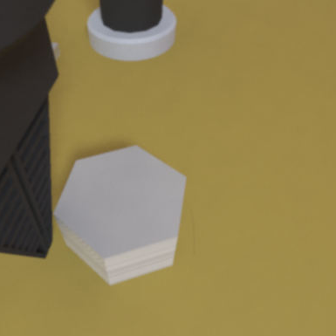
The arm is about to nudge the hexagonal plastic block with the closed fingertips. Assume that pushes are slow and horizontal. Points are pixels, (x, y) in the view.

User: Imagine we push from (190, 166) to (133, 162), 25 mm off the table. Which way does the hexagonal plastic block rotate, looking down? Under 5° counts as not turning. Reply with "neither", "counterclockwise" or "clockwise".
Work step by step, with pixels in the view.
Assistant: In the view, it goes mostly left.
The center of mass is at (123, 212). Projected to the push's height, it's at (123, 204).
The push's line passes above the center of mass.
Pushing left, above the center of mass, turns it counterclockwise.
Answer: counterclockwise
